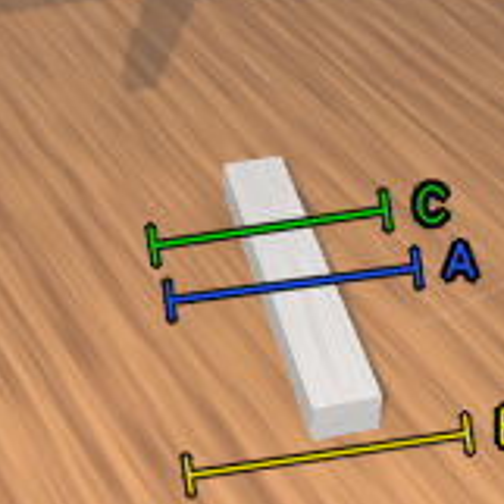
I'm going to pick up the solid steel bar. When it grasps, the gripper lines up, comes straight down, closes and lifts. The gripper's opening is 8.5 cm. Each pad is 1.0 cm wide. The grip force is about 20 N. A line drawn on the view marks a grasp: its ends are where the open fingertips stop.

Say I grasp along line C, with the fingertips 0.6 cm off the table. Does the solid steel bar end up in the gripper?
Yes.
